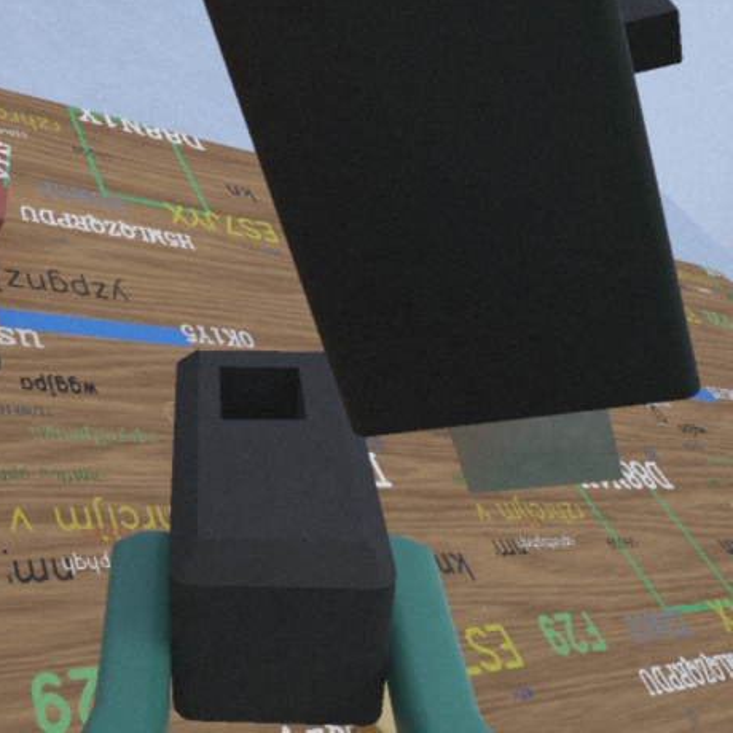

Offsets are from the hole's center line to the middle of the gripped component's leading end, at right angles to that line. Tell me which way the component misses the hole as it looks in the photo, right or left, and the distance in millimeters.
Right, 19.5 millimeters
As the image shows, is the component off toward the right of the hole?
Yes
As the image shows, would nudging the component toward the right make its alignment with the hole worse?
Yes
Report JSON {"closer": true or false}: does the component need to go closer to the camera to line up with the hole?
{"closer": false}
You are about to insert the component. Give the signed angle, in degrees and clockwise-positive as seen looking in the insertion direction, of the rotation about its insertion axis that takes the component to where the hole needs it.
-10.9°
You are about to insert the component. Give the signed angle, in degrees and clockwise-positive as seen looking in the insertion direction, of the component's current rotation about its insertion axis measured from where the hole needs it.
+10.9°
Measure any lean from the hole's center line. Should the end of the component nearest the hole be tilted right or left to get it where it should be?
left
